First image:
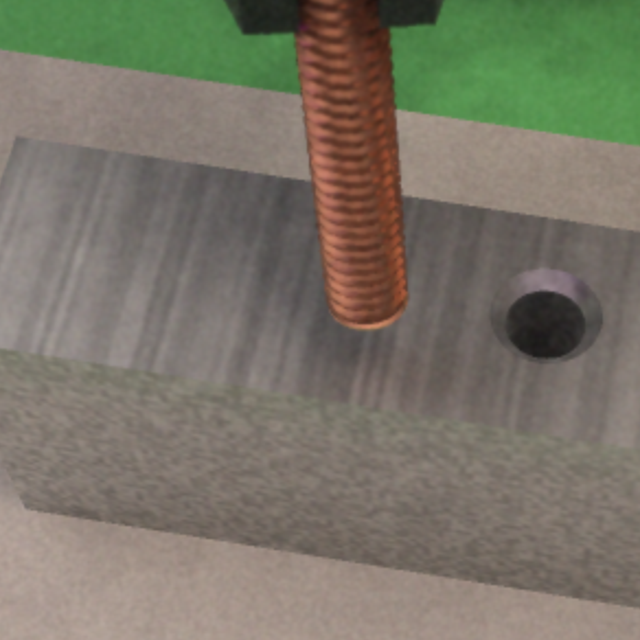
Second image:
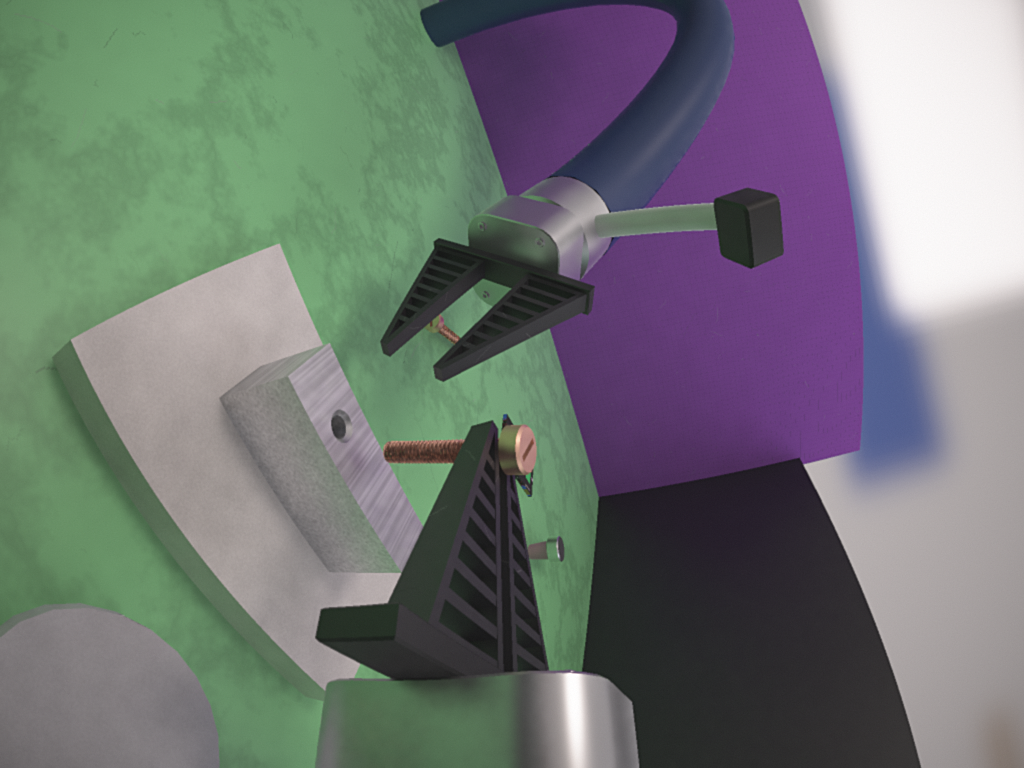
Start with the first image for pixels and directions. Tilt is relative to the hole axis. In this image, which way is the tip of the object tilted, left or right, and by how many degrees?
Right, 2 degrees

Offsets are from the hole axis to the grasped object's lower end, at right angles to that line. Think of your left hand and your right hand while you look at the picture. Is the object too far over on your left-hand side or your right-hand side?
It's too far over on the left-hand side.

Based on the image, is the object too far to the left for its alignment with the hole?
Yes

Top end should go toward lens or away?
toward

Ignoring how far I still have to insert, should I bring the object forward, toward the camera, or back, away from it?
I should bring it back.
